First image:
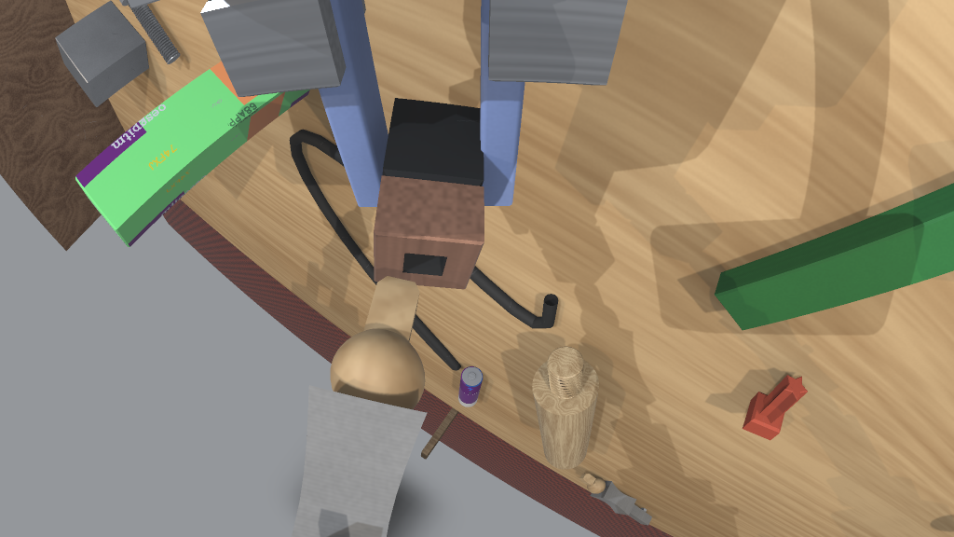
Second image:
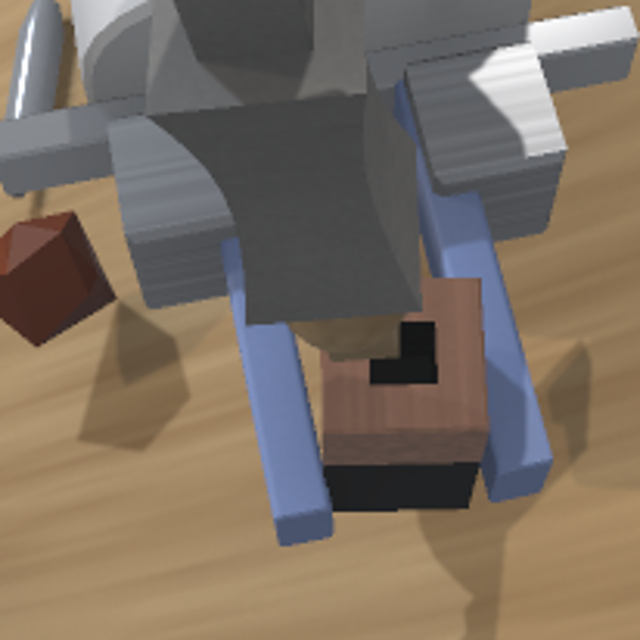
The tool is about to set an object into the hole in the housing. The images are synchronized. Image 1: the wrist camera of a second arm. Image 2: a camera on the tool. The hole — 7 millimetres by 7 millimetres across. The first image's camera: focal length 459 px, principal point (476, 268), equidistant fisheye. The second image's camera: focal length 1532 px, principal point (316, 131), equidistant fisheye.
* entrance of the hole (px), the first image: (424, 264)
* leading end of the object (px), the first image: (400, 286)
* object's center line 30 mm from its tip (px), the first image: (356, 468)
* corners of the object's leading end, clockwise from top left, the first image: (387, 275), (415, 282), (413, 295), (386, 289)
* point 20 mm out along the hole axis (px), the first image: (418, 381)
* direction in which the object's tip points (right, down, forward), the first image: [0.14, -0.82, 0.55]
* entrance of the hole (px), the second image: (403, 353)
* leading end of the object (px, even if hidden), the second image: (368, 338)
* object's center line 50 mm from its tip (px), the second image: (270, 44)
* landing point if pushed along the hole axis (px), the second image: (367, 353)
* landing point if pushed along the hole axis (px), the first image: (402, 262)
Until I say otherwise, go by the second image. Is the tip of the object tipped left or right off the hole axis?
right
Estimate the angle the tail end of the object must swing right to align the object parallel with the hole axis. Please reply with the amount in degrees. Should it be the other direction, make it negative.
9
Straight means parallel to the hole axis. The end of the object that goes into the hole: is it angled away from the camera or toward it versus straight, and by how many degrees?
Toward the camera, 4°
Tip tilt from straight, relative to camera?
4° toward the camera.
